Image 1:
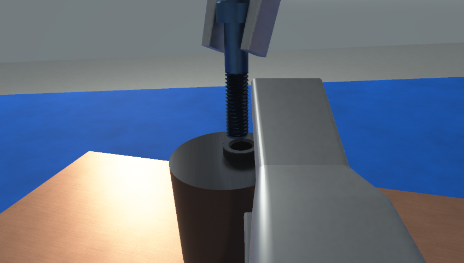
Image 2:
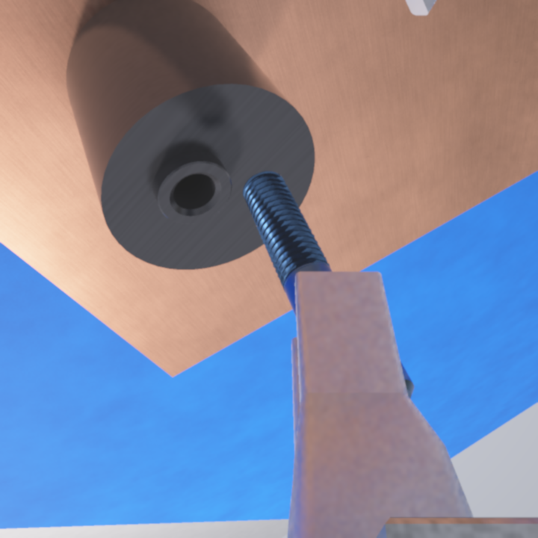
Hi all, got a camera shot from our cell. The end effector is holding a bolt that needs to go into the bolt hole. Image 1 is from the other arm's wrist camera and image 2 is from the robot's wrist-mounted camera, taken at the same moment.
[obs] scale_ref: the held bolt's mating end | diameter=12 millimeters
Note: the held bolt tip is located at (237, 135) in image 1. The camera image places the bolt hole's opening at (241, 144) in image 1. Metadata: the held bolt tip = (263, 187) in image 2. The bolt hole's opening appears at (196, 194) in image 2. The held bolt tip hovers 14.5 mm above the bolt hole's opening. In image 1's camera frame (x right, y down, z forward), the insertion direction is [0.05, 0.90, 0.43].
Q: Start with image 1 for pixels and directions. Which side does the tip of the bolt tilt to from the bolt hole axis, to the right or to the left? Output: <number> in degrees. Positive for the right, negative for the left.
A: -2
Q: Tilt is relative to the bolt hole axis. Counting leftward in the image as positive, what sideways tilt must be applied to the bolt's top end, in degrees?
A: 2°
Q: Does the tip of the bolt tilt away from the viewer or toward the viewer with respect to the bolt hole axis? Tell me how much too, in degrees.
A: Toward, 5°
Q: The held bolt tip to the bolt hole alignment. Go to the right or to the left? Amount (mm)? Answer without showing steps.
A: Right, 2.0 mm
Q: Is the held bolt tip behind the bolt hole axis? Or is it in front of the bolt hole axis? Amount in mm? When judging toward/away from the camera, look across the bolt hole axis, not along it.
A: In front, 17.5 mm
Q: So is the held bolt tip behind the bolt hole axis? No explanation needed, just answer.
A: No
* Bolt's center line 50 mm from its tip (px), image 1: (236, 36)
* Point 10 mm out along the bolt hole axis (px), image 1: (240, 128)
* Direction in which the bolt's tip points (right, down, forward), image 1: [0.02, 0.94, 0.35]
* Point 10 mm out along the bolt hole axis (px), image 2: (206, 216)
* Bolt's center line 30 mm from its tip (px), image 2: (302, 268)
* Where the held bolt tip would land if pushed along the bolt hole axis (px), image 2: (243, 157)
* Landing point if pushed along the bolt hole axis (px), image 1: (238, 159)
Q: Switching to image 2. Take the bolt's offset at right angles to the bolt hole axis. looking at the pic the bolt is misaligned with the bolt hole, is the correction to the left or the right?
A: to the left
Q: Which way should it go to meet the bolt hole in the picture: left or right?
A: Left
